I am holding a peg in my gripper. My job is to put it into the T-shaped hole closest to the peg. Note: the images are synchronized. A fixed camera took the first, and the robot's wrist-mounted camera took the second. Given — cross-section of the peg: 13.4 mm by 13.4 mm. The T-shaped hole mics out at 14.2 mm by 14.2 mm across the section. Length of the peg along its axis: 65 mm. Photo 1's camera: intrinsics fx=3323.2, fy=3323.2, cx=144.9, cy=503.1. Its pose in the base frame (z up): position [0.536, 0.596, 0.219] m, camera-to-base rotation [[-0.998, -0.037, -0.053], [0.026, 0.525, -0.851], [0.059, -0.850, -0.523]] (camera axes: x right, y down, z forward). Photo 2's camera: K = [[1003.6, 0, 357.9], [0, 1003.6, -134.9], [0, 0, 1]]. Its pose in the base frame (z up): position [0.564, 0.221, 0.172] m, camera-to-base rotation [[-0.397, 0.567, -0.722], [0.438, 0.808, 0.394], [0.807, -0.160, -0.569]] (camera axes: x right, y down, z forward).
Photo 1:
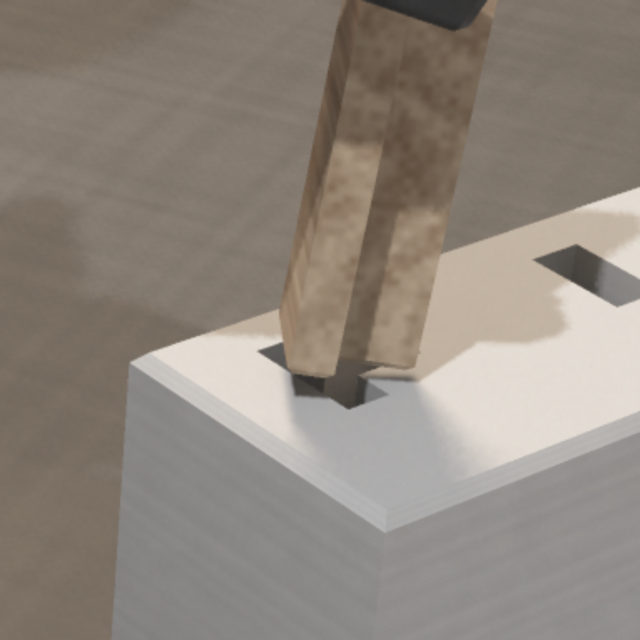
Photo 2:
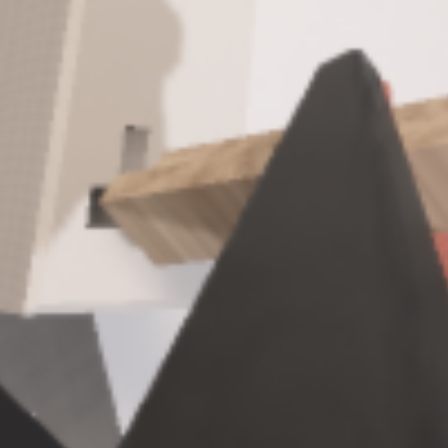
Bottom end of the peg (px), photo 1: (346, 357)
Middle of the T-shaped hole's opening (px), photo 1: (354, 361)
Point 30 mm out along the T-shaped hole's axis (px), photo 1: (382, 92)
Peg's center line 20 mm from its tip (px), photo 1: (385, 173)
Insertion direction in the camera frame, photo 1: [-0.06, 0.85, 0.52]
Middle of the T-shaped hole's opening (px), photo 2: (131, 177)
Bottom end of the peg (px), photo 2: (146, 197)
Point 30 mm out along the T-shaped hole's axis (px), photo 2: (290, 181)
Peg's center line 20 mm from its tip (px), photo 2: (250, 179)
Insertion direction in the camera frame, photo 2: [-0.81, 0.16, 0.57]
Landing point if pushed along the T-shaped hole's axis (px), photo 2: (137, 196)
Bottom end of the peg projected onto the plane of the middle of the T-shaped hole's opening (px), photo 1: (344, 374)
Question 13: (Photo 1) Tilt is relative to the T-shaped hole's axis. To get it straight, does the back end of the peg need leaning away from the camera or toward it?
Toward the camera
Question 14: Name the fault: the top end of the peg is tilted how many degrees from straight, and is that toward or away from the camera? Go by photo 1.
6 degrees away from the camera
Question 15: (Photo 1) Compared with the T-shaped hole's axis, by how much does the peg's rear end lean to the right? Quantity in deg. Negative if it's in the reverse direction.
6
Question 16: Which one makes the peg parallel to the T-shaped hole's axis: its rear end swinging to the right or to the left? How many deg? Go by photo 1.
6° left
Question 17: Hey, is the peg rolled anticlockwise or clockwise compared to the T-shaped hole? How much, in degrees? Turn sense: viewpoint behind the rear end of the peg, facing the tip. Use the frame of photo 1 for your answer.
38° clockwise
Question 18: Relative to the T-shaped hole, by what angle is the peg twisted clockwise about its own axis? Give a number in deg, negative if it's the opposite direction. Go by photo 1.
38
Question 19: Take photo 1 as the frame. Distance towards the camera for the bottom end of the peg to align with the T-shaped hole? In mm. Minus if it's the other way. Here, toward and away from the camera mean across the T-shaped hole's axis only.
-3.0
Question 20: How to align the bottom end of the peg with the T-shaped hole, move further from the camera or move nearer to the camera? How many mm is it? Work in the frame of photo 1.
3.0 mm further
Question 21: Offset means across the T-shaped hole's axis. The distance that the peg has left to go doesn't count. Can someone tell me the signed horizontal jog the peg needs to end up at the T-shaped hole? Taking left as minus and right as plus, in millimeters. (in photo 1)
+0.8 mm
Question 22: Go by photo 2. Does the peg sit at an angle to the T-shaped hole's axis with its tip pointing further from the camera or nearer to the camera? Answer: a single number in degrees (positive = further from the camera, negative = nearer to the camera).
0
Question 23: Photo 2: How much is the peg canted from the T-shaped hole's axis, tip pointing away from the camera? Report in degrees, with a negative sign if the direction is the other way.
0
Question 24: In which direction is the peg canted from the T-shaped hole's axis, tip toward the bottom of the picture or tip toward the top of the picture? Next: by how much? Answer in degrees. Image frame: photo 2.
8° down
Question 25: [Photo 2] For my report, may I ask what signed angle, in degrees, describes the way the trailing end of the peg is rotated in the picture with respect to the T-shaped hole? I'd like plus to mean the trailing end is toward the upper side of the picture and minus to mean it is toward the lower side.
+8°
